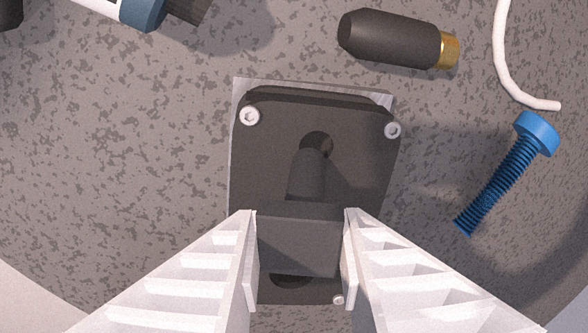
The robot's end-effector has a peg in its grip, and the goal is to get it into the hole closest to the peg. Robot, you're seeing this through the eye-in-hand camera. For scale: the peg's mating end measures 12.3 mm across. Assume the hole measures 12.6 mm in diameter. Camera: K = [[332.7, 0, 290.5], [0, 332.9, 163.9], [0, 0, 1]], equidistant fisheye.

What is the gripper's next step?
Swing the peg's tail end 12° right, pivoting on its tip. Shift the peg 4.2 mm right and 4.4 mm towards the camera. Then slide it straight in.
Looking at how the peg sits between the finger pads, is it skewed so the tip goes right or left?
Right
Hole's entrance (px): x=316, y=147
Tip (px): x=308, y=162
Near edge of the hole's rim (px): x=311, y=131
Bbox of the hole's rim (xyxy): [298, 130, 333, 162]
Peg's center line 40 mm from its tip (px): x=299, y=243
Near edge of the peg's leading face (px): x=304, y=148
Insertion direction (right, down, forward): [-0.09, -0.47, 0.88]
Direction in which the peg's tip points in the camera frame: [0.11, -0.53, 0.84]
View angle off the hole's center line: 27°
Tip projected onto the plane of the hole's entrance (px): x=308, y=160
